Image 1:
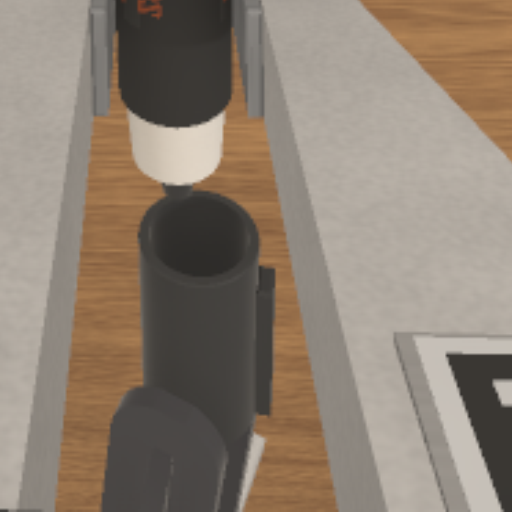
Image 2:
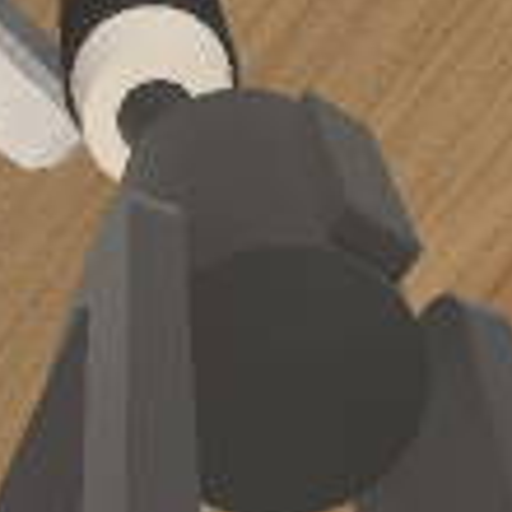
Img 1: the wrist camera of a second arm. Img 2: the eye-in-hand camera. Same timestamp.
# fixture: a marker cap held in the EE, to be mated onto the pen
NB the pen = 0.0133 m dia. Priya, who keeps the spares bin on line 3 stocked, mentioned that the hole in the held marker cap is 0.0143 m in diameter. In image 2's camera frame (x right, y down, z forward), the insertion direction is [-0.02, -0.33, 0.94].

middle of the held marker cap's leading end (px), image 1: [198, 235]
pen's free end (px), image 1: [177, 189]
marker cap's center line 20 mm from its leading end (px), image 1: [199, 335]
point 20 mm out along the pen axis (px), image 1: [180, 294]
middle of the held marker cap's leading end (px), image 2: [239, 203]
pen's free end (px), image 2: [163, 146]
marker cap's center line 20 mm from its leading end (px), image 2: [263, 307]
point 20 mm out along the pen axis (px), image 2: [180, 236]
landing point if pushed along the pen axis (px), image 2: [224, 149]
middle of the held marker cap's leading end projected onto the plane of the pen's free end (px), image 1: [197, 168]
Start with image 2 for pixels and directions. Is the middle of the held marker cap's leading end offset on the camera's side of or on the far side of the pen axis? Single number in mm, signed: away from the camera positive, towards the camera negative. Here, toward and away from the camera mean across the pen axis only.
1.4
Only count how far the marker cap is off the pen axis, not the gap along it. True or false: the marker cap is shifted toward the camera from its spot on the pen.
False
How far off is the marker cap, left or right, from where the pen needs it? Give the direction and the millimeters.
4.5 mm right
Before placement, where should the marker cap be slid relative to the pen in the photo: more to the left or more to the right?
It should be slid more to the left.
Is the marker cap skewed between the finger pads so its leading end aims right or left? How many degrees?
1 degree right
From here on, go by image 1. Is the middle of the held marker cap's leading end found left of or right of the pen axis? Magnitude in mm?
2.8 mm right
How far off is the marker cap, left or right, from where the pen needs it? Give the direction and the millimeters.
2.8 mm right
